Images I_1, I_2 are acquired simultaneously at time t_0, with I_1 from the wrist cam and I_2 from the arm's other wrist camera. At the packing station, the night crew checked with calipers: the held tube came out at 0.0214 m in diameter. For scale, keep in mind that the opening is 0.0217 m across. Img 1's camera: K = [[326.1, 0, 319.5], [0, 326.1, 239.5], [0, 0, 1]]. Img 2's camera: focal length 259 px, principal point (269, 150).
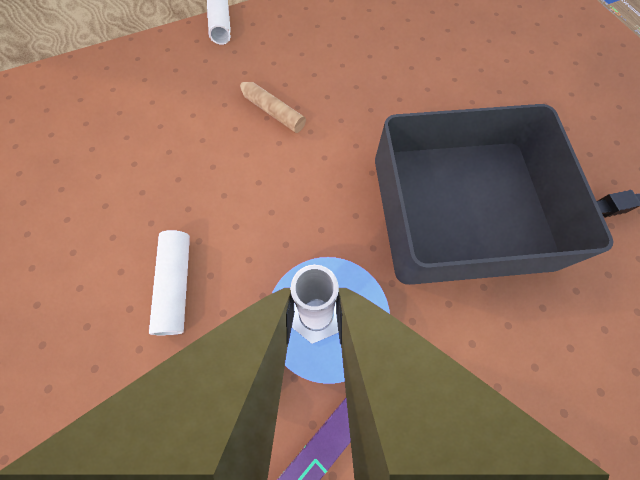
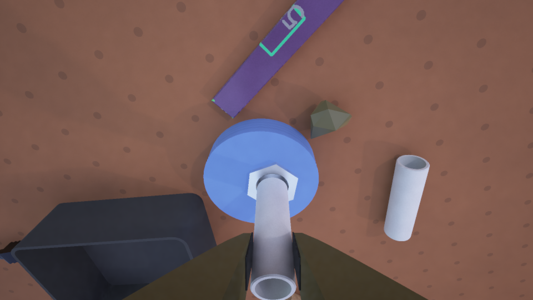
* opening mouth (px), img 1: (316, 312)
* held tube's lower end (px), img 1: (316, 312)
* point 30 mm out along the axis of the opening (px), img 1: (315, 305)
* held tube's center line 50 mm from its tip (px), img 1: (315, 297)
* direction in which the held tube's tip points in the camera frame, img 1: [0.00, 0.36, 0.93]
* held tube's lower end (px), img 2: (272, 189)
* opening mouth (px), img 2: (272, 186)
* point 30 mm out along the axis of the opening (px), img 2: (272, 217)
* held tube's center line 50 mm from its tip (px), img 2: (272, 250)
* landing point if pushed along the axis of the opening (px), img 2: (272, 186)
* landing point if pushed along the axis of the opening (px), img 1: (316, 312)
